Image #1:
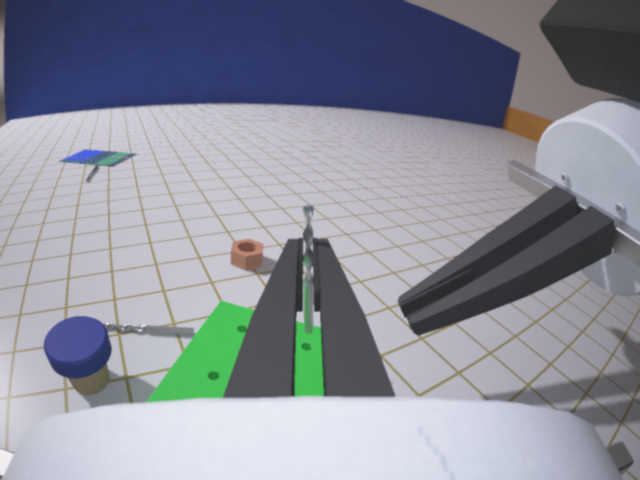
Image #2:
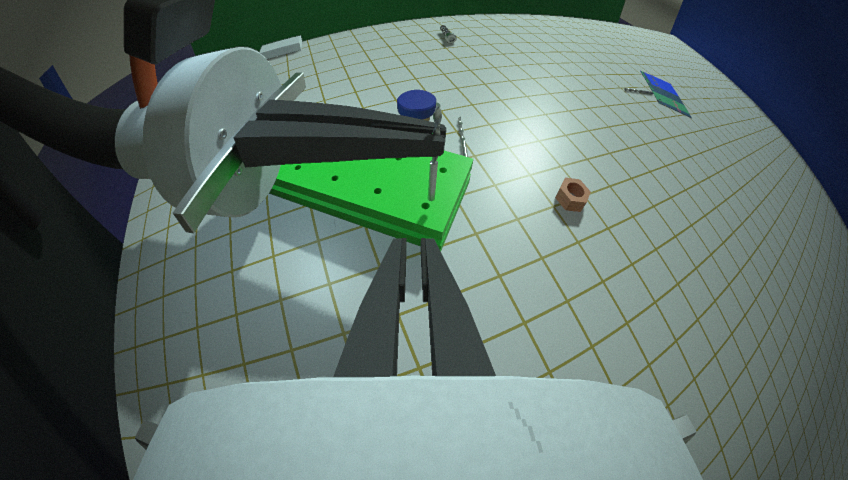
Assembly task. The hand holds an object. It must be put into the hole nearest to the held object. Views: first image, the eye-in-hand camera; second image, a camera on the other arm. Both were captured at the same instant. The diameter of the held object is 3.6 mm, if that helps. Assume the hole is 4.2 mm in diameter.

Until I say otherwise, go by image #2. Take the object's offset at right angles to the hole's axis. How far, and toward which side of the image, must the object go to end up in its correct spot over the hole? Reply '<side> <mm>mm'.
left 3mm

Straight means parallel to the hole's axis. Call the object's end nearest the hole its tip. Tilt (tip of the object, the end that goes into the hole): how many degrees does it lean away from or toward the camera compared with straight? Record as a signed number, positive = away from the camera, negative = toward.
-7°

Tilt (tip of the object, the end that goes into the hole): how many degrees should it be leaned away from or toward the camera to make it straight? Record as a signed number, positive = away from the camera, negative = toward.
7°

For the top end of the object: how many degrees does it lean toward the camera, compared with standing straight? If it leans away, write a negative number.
-7°
